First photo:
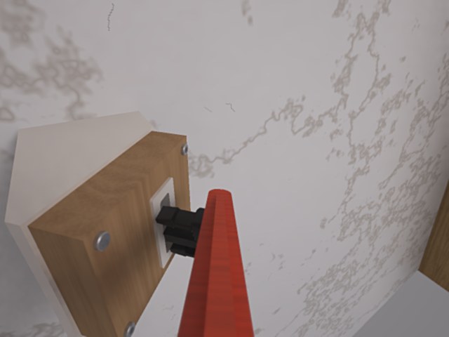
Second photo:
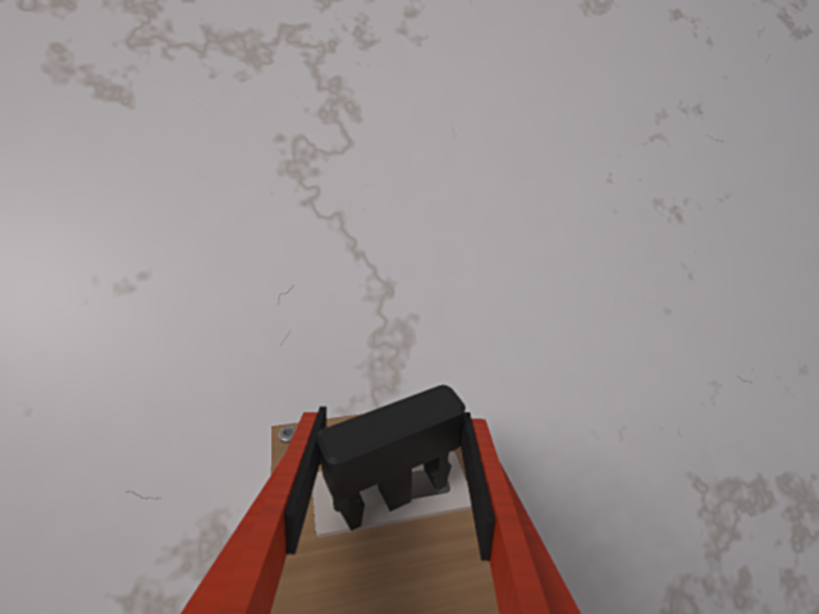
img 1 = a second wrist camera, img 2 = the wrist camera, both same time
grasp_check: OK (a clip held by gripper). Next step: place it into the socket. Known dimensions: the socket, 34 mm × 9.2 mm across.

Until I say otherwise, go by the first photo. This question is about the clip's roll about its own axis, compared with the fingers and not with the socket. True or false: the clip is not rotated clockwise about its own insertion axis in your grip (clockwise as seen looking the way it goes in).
True
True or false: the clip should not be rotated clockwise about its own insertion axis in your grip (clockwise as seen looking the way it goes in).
False
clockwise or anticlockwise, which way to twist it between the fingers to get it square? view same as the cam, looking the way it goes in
clockwise
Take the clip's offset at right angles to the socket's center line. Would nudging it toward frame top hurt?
No
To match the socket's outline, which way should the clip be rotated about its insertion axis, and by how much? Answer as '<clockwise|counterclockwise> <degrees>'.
clockwise 14
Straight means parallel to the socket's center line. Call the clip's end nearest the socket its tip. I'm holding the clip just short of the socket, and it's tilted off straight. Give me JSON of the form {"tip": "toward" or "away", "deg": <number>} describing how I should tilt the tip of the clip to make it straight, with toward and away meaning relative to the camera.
{"tip": "toward", "deg": 3}
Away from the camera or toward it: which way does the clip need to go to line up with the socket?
away
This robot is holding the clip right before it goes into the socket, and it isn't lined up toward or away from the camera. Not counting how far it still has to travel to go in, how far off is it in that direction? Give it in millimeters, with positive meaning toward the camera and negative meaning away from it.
+2.5 mm
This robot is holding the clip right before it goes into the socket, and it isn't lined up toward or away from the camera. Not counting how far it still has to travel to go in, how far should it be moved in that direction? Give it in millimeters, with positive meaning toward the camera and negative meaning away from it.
-2.5 mm
